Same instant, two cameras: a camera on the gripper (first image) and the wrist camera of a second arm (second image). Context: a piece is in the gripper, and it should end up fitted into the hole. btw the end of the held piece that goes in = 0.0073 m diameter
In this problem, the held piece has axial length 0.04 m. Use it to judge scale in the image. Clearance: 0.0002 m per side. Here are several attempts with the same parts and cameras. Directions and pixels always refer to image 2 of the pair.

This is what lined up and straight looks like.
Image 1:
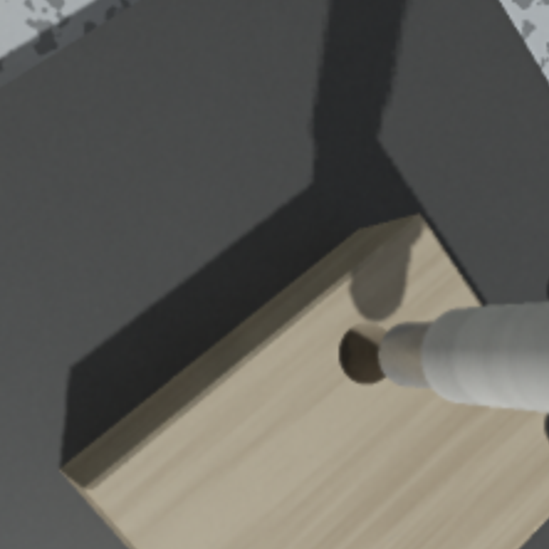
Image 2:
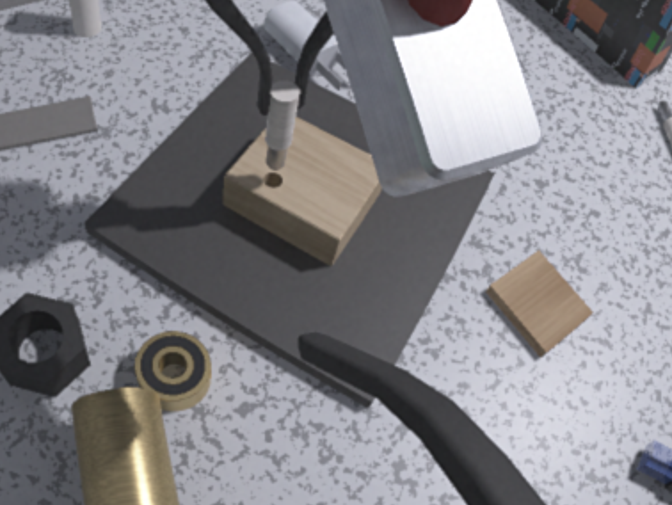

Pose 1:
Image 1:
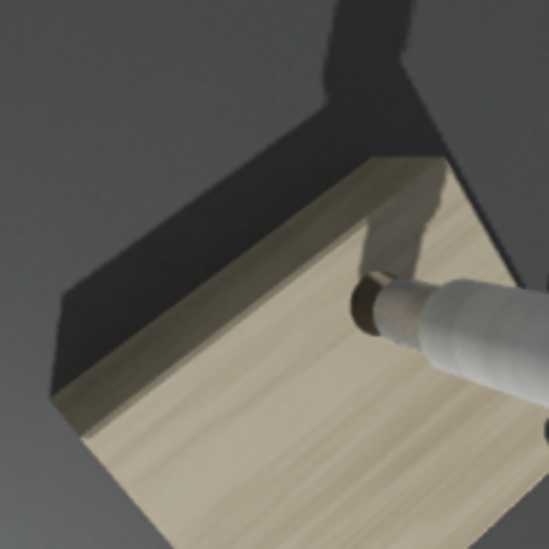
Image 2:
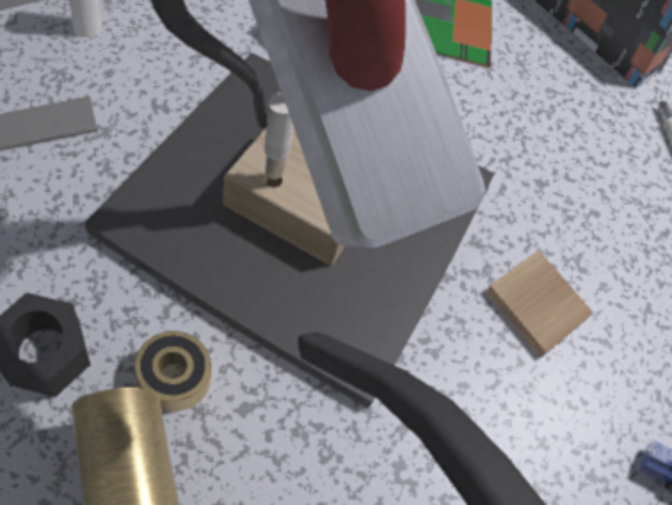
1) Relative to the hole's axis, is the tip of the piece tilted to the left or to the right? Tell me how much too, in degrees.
0 deg
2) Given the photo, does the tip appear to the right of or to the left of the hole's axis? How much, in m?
0.000 m
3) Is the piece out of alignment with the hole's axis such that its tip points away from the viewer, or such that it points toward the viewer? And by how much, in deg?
0 deg
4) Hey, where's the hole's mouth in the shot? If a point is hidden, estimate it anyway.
(273, 180)

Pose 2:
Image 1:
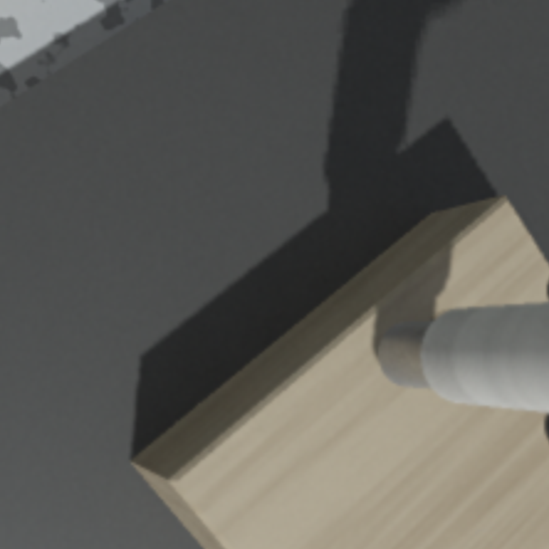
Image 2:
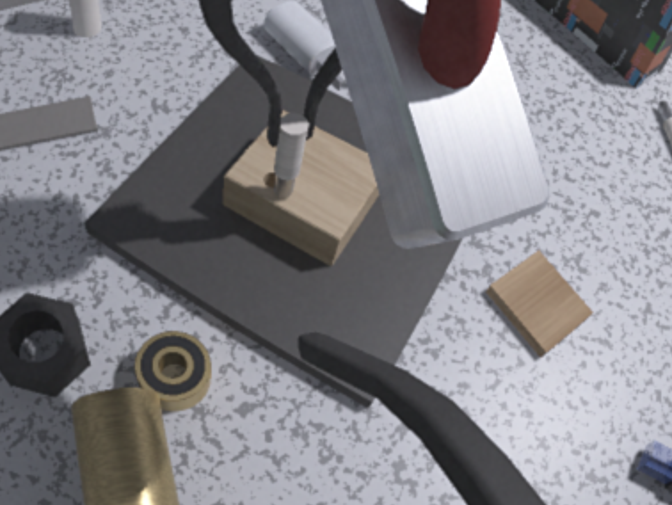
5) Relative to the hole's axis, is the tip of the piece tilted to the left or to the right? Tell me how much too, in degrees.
0 deg
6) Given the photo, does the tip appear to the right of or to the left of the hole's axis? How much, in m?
Right, 0.005 m
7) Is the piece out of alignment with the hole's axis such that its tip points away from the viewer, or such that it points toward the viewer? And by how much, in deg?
0 deg
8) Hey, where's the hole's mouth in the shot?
(273, 180)
